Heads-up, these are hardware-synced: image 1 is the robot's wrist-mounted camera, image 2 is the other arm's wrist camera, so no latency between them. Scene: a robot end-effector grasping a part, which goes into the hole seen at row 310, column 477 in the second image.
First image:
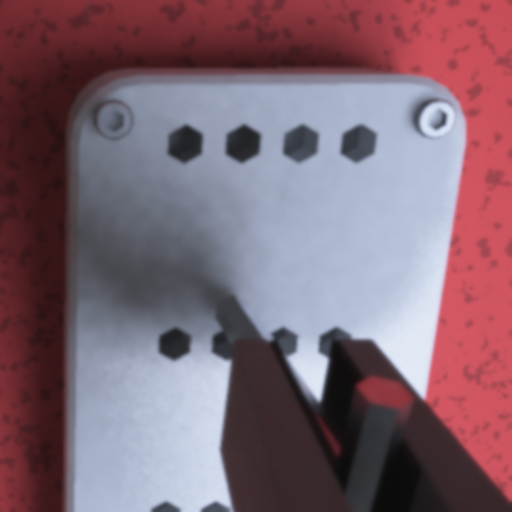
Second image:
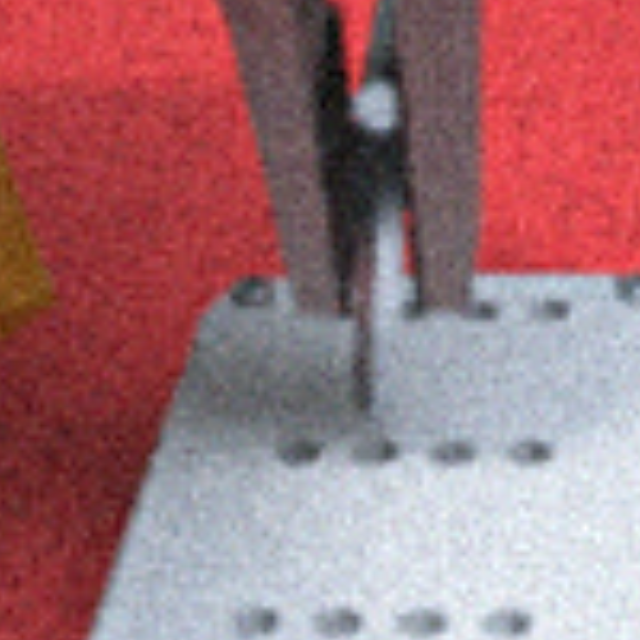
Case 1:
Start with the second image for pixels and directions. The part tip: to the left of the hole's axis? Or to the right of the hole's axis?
Left
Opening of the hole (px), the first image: (300, 143)

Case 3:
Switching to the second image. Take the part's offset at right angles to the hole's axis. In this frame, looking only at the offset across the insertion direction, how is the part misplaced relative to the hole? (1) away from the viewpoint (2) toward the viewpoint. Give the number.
2

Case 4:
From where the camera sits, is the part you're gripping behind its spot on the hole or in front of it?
In front
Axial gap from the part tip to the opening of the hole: 2 mm
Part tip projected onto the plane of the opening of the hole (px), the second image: (376, 421)
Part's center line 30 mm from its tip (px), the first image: (327, 453)
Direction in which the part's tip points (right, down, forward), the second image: [-0.07, 0.60, 0.80]

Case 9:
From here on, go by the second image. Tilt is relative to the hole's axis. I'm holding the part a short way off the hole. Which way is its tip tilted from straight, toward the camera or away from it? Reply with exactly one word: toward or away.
away

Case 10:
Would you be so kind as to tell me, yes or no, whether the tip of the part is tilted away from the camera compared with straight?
Yes
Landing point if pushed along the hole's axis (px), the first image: (226, 303)
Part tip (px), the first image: (230, 308)
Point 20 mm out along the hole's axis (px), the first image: (359, 170)
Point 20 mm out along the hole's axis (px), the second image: (466, 133)
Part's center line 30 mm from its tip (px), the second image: (382, 151)

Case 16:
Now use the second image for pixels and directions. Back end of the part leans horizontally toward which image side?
Right
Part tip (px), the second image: (375, 403)
